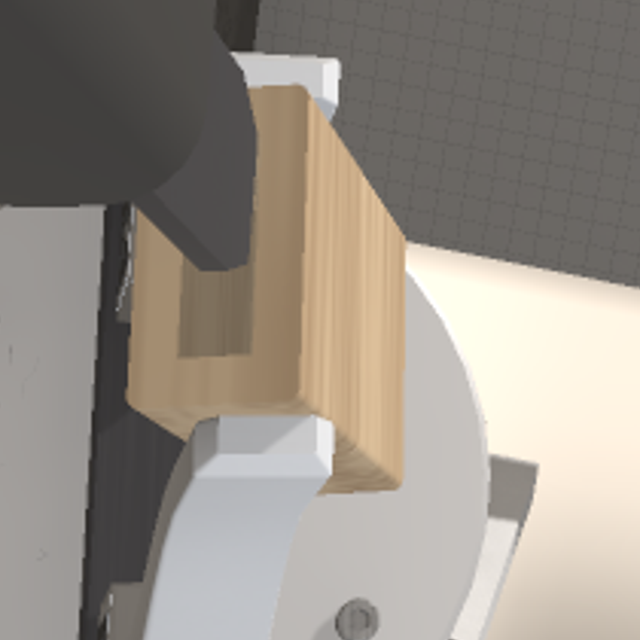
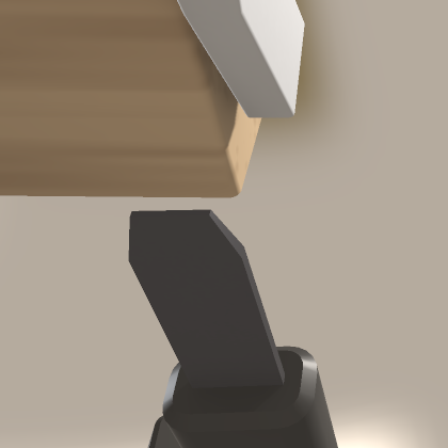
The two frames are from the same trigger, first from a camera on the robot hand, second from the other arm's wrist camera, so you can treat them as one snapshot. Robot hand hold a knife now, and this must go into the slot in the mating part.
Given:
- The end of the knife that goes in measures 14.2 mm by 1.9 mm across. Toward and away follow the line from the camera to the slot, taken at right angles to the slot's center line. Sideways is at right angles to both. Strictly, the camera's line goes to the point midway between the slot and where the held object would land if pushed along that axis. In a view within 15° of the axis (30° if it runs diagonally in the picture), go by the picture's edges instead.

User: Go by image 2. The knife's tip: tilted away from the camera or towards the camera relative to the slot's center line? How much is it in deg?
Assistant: towards, 1°

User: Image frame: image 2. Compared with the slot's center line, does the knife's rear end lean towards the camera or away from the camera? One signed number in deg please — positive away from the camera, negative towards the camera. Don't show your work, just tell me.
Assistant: 1

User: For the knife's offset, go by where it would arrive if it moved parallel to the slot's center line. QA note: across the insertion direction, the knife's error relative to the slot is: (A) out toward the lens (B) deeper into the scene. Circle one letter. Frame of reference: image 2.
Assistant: B

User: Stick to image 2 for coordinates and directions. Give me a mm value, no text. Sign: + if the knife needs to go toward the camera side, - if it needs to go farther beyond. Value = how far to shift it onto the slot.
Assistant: 6

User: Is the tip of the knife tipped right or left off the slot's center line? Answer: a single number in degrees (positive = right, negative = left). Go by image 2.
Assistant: 0

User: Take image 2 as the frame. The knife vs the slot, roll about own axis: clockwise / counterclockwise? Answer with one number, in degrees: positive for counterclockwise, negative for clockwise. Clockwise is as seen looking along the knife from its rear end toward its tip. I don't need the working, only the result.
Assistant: -2
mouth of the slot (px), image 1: [220, 242]
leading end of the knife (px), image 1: [246, 199]
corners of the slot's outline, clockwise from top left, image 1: [188, 134], [261, 130], [252, 354], [177, 358]
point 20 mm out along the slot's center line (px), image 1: [154, 174]
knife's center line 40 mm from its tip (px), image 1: [96, 16]
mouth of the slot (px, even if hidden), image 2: [125, 148]
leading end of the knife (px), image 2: [170, 213]
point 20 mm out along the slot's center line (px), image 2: [175, 268]
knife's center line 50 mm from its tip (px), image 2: [249, 408]
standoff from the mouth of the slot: 17 mm
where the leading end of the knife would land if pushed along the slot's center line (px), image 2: [130, 111]
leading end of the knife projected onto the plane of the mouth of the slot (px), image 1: [293, 253]

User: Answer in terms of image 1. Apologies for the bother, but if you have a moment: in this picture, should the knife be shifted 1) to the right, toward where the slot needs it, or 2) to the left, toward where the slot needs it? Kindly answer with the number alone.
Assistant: 2

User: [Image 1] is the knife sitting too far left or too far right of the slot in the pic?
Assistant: too far right
